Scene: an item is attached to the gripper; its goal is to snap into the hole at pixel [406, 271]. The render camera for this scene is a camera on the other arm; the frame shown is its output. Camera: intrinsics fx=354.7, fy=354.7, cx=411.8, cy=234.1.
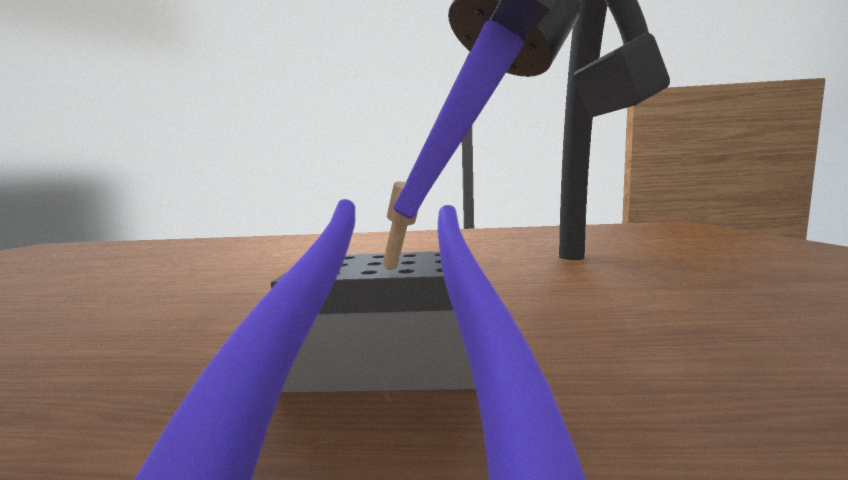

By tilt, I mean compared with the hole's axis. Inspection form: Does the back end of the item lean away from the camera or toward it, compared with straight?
The back end leans 16° toward the camera.
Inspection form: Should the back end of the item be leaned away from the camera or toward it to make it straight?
The back end should be leaned 16° away from the camera.
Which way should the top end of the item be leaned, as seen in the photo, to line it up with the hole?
Left
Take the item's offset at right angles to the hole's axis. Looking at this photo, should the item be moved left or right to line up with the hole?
It should be moved right.
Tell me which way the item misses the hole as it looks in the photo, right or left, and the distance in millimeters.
Left, 12 millimeters
